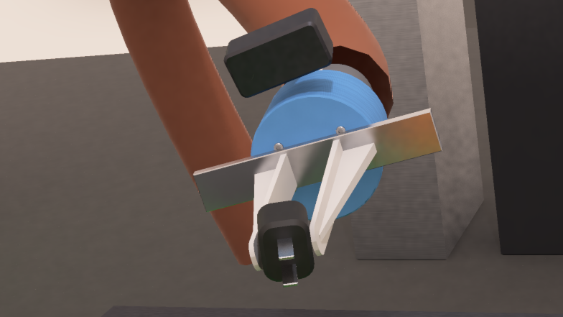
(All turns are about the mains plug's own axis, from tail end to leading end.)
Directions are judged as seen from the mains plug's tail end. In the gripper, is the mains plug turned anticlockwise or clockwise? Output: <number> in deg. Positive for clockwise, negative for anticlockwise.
-11.2
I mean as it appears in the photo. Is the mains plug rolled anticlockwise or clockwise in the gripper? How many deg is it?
Clockwise, 11.2 deg
